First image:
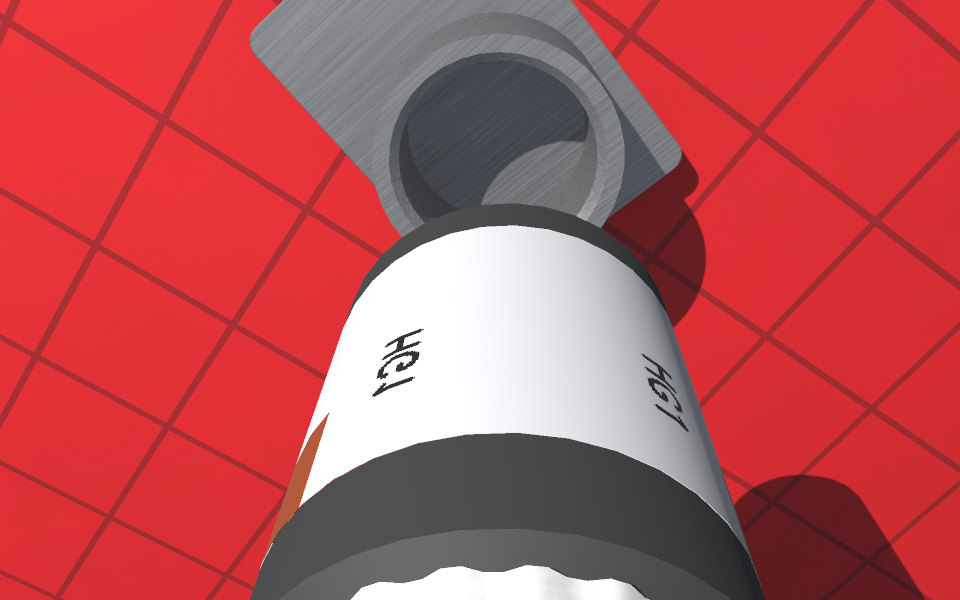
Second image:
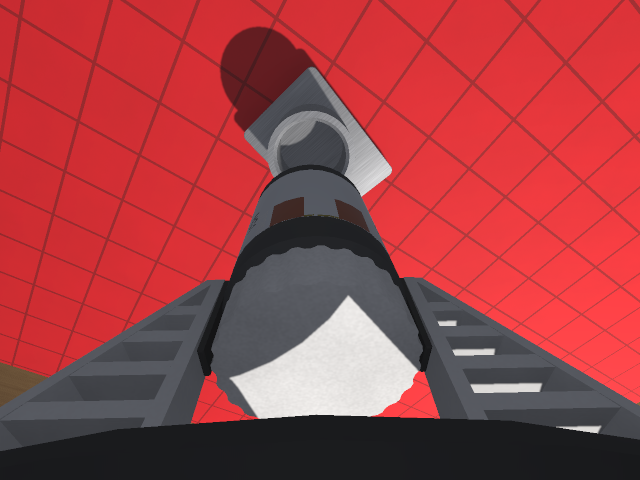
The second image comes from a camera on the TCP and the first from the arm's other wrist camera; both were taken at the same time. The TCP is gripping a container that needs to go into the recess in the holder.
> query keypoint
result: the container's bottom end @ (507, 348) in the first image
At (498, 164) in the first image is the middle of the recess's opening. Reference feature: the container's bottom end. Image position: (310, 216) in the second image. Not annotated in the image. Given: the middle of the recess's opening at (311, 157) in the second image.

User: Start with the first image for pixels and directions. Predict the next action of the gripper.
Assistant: It's lined up and straight, so guide it straight in.
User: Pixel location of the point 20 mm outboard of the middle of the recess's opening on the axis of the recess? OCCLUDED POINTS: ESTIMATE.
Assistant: (499, 193)
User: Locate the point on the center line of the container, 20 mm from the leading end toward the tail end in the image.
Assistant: (507, 438)
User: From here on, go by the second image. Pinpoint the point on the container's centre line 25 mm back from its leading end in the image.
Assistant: (312, 247)
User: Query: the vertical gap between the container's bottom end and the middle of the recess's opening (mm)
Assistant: 85 mm
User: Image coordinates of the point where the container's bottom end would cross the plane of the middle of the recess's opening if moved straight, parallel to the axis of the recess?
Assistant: (311, 158)
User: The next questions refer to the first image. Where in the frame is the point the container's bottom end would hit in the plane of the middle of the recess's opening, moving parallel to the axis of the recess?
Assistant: (498, 164)
